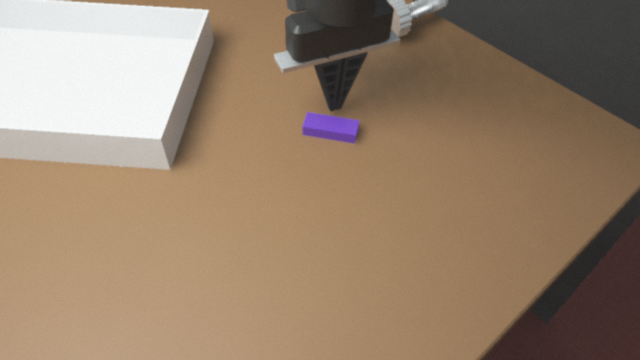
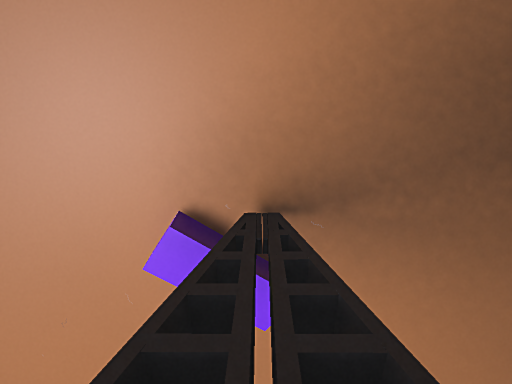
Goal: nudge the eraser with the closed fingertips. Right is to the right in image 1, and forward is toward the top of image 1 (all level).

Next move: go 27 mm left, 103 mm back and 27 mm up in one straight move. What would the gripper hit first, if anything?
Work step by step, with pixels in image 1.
Path of the gripper's tip: (334, 108) to (307, 163)
Height above the table: 7 mm to 34 mm
After 12 mm, a finger hits the eraser at (327, 115).
Answer: The eraser
